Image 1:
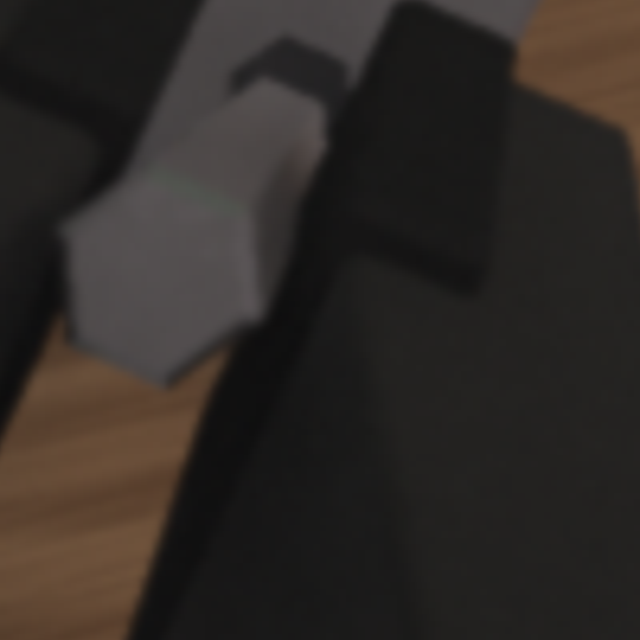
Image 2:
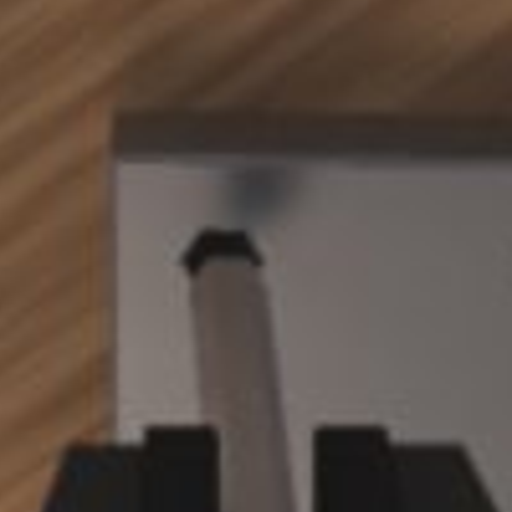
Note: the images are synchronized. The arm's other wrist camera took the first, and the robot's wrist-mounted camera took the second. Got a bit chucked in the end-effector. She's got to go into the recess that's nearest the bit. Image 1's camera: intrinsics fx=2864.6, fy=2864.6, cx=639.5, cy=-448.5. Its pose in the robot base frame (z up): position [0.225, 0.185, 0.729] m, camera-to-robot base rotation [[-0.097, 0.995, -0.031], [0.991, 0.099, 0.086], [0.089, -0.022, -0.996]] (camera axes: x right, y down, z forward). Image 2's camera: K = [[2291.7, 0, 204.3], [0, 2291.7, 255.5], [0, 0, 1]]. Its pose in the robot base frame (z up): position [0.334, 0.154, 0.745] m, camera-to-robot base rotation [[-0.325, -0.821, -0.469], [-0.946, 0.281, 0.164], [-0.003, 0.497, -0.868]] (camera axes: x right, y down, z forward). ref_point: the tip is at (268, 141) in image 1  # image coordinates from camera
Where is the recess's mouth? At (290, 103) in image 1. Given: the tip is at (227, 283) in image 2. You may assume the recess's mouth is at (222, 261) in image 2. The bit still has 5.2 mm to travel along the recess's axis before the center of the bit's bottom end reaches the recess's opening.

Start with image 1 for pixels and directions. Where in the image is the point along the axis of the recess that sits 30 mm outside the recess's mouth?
(264, 238)

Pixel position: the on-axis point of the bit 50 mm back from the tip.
(180, 249)

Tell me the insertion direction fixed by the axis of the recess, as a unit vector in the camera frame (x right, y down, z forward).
[-0.09, 0.02, 1.00]

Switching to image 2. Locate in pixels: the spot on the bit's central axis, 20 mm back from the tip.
(246, 454)

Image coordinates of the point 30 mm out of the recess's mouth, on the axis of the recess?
(223, 485)

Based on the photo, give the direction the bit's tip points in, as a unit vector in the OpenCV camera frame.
[-0.06, -0.58, 0.81]

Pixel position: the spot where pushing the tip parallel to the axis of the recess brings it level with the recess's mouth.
(227, 249)

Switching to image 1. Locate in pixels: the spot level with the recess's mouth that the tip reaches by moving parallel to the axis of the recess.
(273, 121)

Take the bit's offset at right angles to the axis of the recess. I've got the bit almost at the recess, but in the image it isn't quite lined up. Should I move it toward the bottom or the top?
top

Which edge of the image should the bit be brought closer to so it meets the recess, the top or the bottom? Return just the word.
top

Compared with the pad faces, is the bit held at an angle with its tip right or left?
Right

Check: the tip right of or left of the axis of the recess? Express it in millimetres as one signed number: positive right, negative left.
-0.8

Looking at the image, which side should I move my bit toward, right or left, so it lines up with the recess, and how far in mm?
Right, 0.8 mm

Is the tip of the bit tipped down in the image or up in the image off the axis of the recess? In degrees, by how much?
Down, 7 degrees

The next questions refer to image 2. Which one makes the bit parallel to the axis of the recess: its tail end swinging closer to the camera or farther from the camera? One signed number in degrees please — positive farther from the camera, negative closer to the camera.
-6

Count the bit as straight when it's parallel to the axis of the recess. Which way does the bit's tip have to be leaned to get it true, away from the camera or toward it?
Away

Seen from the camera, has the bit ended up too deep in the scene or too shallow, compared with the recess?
Too shallow

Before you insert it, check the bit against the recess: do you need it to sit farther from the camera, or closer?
Farther
